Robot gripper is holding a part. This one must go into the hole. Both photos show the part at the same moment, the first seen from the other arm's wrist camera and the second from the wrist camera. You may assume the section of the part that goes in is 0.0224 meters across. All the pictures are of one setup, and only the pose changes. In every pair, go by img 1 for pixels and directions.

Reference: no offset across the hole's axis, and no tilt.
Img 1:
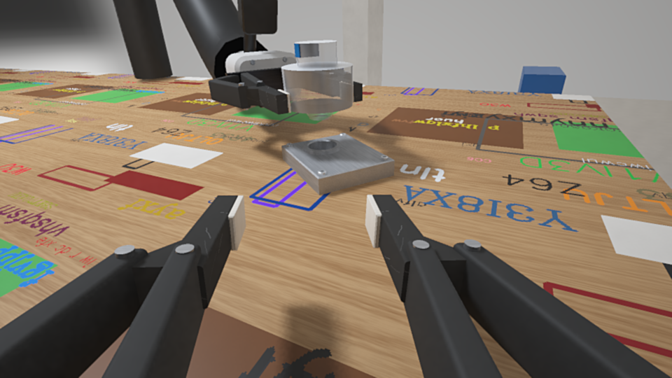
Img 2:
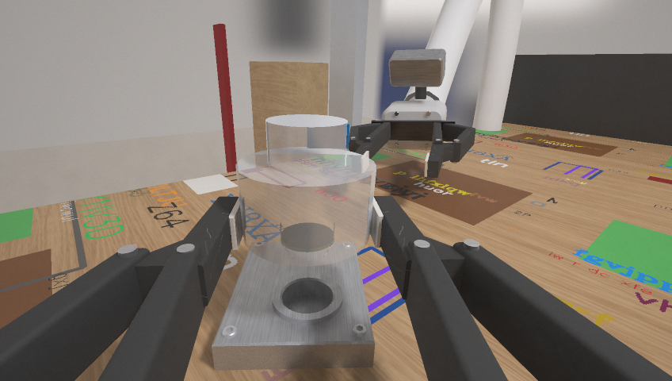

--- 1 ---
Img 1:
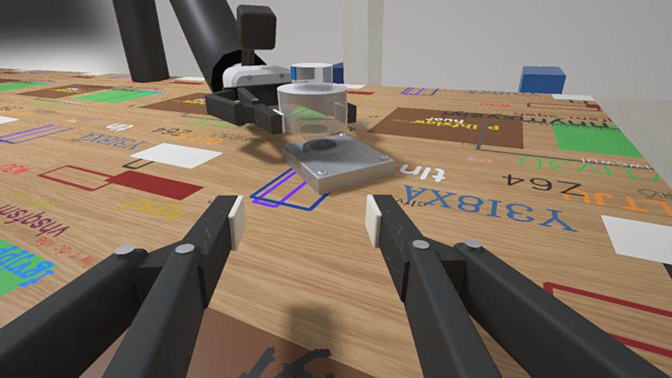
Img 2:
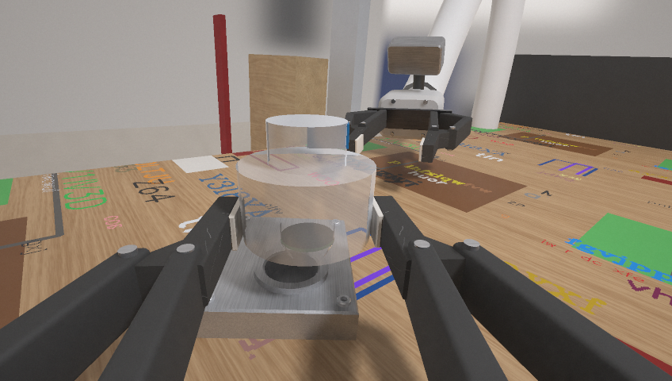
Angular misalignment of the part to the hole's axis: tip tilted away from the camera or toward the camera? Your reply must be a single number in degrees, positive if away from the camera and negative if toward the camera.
-1
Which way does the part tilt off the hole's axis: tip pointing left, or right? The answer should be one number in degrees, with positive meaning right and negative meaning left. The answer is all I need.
-2
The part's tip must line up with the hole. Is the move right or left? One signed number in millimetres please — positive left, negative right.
-6.0

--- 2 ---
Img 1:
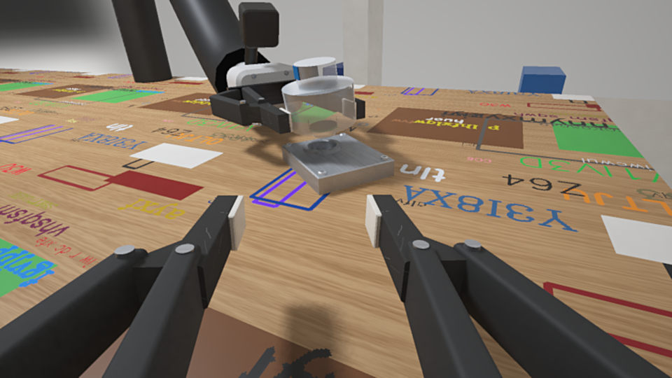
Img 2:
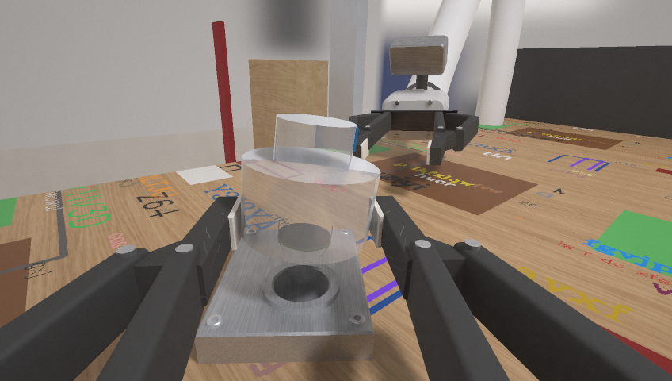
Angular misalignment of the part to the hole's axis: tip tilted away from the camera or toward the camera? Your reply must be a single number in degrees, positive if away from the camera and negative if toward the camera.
+4
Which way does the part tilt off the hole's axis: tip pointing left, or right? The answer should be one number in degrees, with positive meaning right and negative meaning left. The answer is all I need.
+4
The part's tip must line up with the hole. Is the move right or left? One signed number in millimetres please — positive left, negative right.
+2.4

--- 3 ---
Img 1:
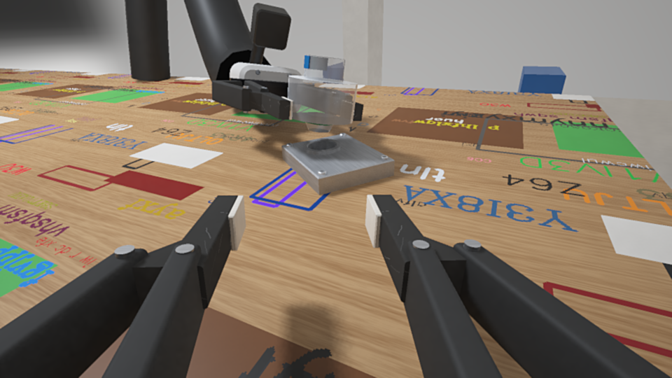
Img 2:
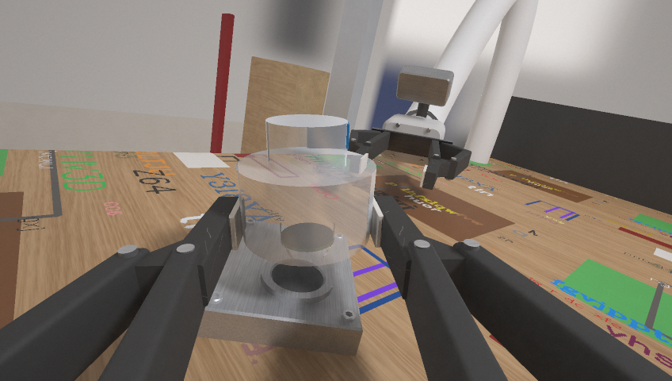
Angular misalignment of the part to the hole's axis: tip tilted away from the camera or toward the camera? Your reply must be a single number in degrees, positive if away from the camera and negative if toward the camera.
-6
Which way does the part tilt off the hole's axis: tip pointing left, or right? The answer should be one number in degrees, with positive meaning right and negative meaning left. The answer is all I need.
-9
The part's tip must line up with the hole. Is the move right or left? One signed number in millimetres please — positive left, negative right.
-1.9

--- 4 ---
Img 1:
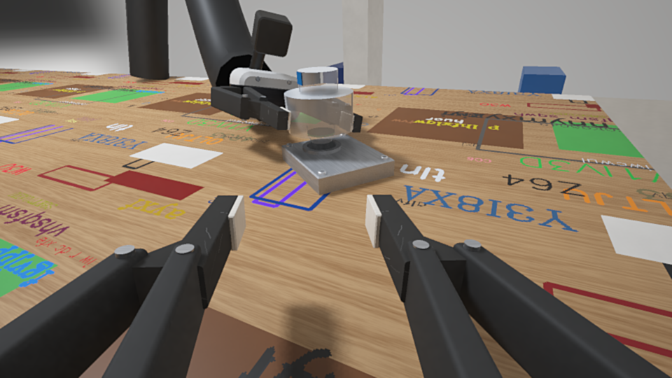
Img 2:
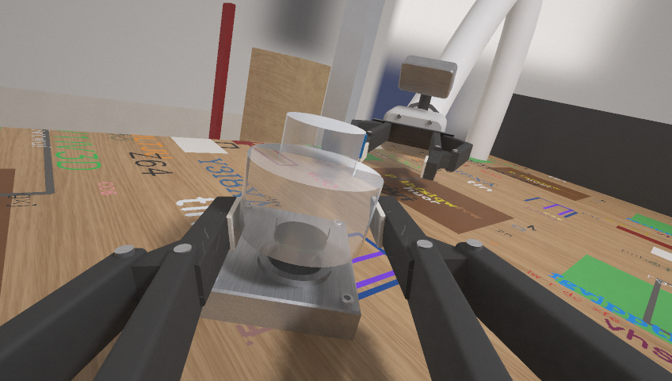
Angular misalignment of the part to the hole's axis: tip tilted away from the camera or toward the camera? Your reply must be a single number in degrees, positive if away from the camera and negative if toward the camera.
0
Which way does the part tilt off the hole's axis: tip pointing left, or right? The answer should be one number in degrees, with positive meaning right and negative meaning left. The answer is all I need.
0
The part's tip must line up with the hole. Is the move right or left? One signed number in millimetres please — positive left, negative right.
-0.1

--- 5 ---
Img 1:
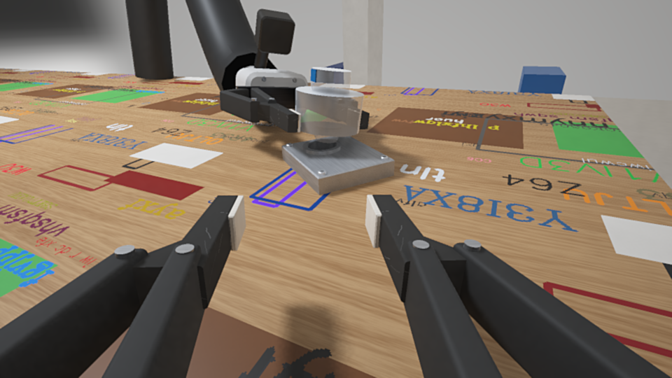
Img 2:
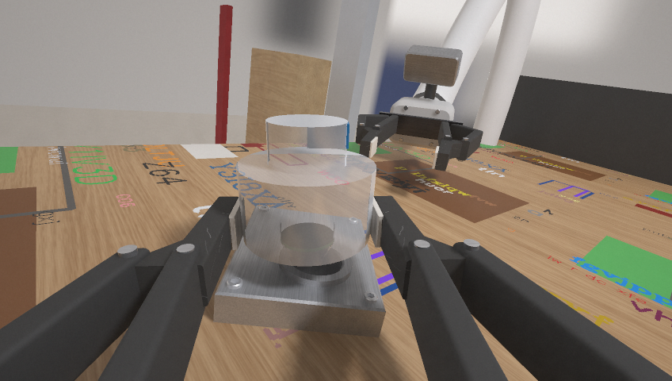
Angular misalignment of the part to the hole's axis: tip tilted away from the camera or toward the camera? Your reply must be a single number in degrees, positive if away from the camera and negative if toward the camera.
-3
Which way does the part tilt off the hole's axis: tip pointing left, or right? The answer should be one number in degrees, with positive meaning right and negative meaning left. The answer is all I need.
-7
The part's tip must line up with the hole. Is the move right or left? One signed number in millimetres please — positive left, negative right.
+3.8
